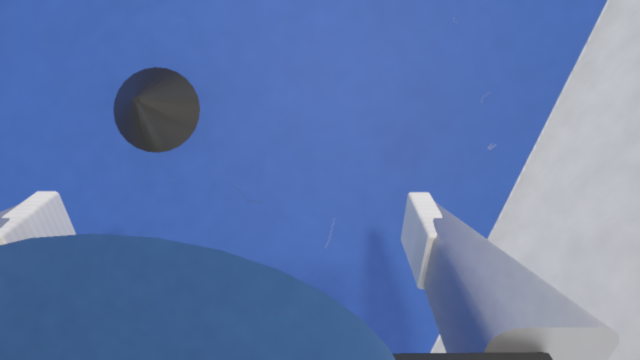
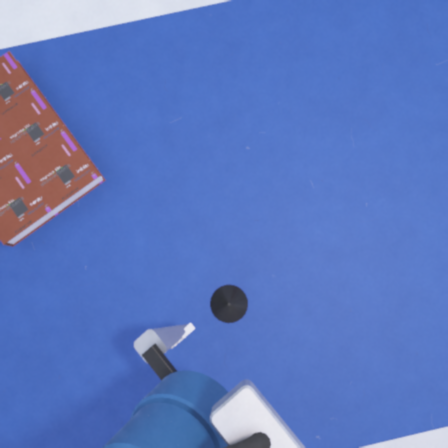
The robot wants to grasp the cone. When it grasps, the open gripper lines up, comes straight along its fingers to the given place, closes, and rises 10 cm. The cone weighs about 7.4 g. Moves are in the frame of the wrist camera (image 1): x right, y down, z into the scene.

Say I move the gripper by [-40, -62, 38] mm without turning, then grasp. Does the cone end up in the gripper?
No

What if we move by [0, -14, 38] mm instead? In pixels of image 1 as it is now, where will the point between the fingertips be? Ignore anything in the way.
[259, 175]

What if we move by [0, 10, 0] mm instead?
[238, 248]

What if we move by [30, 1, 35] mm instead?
[329, 211]

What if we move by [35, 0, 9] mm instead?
[345, 214]

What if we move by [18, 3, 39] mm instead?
[301, 215]
